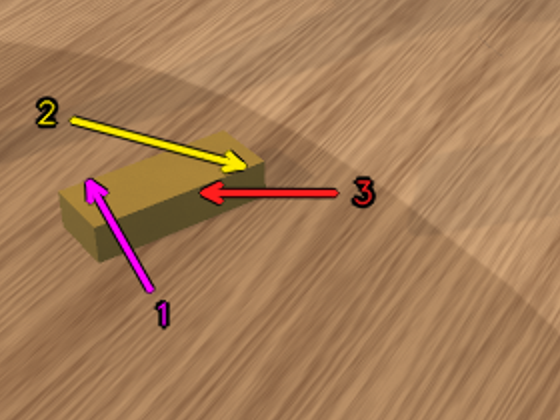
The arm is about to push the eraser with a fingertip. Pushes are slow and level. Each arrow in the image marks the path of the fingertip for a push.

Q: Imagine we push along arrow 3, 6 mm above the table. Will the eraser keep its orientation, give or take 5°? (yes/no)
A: no
